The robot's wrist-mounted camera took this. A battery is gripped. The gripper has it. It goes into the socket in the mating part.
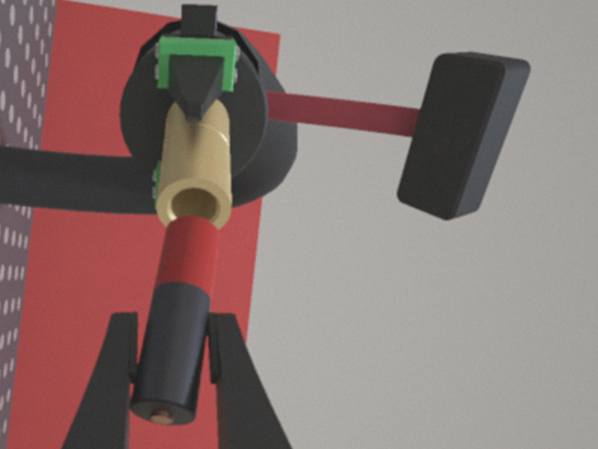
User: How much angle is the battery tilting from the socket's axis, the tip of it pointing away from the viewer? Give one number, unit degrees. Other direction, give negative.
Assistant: -8
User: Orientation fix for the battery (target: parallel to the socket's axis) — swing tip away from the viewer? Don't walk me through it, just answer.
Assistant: yes
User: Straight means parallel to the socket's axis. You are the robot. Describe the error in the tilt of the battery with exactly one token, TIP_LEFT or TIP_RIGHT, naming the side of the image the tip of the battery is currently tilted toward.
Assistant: TIP_RIGHT
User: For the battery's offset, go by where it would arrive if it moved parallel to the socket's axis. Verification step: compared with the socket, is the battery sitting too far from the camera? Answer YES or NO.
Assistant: NO
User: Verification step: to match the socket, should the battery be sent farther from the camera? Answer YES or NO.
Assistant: YES
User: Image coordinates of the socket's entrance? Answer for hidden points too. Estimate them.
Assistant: [193, 208]
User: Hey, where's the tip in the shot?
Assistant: [192, 233]
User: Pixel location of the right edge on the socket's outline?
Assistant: [217, 209]
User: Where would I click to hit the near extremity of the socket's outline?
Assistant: [194, 190]
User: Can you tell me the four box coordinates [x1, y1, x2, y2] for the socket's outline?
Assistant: [170, 190, 217, 226]
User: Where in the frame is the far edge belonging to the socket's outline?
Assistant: [192, 226]
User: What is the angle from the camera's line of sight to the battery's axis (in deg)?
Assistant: 50 deg
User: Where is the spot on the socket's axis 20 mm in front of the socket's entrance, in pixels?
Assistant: [191, 252]
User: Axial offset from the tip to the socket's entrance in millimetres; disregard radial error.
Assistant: 27.5 mm
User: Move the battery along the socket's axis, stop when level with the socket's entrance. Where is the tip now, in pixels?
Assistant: [195, 171]
